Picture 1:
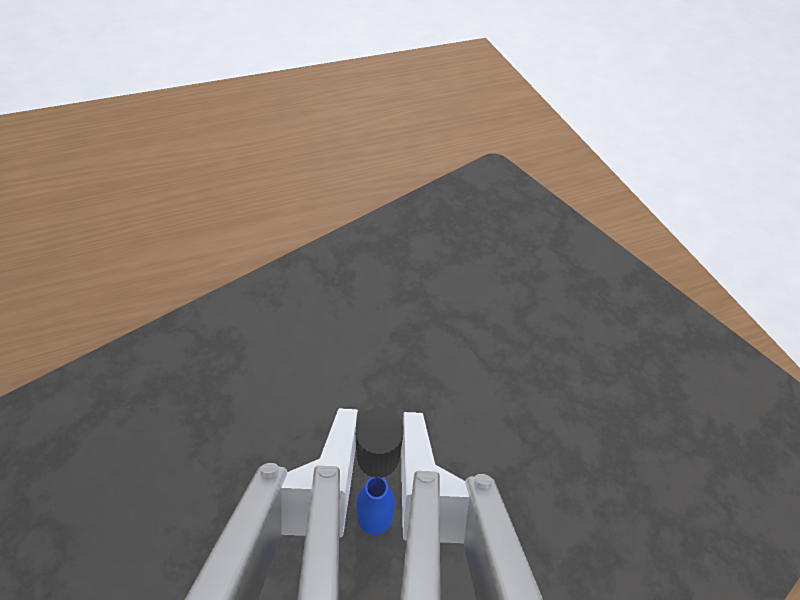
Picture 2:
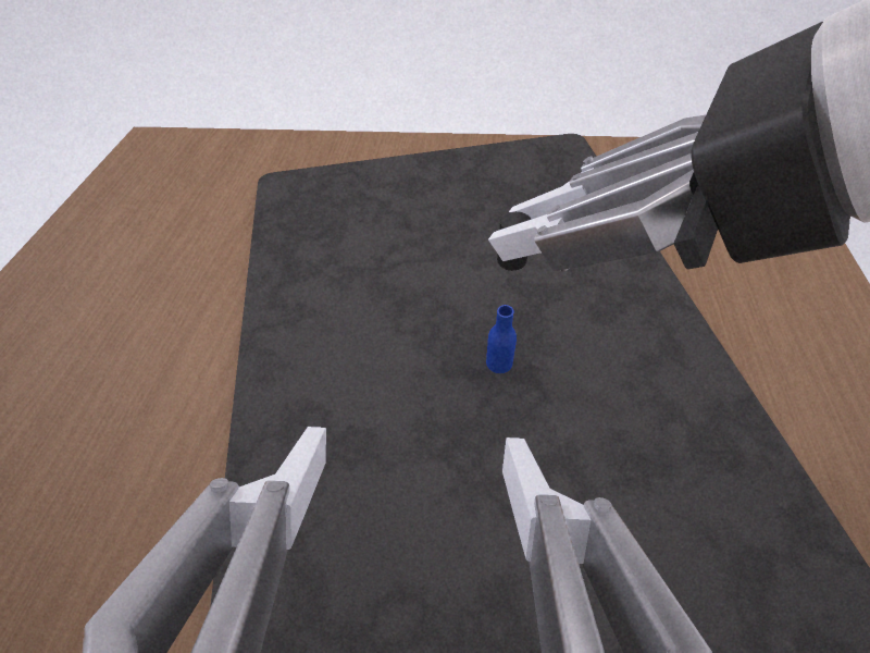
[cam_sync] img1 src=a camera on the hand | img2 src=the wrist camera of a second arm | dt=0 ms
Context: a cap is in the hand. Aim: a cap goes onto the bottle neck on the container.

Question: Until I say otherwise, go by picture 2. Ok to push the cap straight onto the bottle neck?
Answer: Yes. It's lined up and straight, so slide it straight on.
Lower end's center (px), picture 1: [378, 456]
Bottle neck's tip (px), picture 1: [376, 487]
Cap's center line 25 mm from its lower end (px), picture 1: [379, 431]
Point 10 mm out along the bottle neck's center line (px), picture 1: [376, 480]
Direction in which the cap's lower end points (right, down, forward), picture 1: [-0.05, 0.58, 0.81]
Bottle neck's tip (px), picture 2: [505, 311]
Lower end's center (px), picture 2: [511, 260]
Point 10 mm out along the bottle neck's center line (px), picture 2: [506, 300]
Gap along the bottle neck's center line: 43 mm
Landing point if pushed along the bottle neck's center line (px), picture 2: [505, 311]
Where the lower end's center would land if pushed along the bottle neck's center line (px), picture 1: [376, 487]
